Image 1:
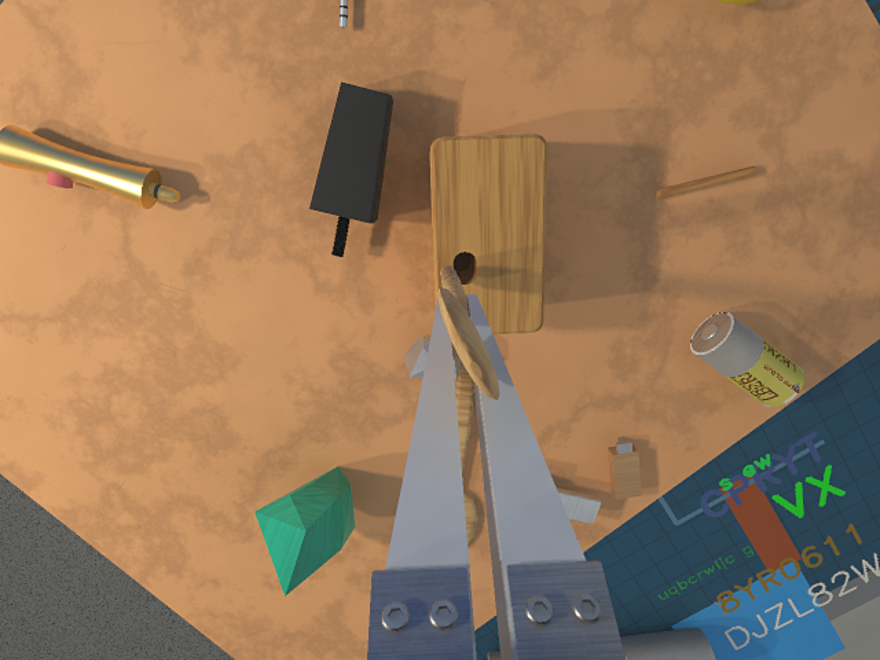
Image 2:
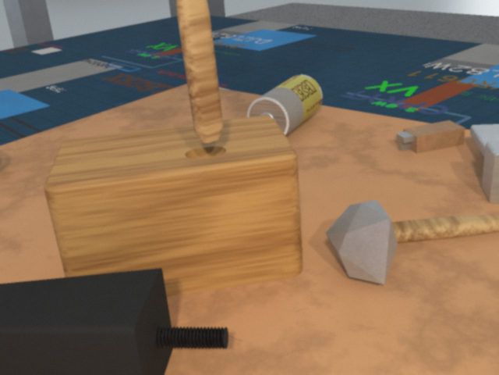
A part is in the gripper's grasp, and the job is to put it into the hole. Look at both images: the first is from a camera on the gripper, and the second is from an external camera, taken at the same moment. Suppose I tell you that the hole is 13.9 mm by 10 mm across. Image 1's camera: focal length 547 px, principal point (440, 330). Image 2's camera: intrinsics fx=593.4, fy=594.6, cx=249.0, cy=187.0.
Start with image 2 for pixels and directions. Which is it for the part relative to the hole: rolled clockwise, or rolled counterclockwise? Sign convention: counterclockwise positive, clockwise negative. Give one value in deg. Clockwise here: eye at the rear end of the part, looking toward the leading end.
27

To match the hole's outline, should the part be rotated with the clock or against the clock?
with

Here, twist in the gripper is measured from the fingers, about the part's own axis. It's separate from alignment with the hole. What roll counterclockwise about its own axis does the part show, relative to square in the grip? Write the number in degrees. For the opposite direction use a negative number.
27

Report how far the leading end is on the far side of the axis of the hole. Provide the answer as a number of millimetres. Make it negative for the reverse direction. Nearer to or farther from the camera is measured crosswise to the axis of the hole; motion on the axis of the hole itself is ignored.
-7

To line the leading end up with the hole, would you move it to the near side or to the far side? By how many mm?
Far side, 7 mm

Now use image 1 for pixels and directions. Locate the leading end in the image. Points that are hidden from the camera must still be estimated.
(449, 275)

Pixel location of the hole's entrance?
(465, 268)

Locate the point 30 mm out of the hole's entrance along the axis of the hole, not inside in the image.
(470, 281)

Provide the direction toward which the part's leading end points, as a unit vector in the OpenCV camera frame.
[-0.03, -0.25, 0.97]

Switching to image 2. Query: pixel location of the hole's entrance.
(205, 152)

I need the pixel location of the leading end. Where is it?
(210, 139)

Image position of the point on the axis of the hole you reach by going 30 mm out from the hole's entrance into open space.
(195, 63)

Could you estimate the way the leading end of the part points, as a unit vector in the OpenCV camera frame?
[0.10, 0.90, 0.41]

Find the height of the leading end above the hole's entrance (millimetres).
7 mm

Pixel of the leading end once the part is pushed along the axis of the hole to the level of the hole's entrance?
(212, 158)

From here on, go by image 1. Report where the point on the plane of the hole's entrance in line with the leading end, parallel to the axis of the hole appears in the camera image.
(449, 273)
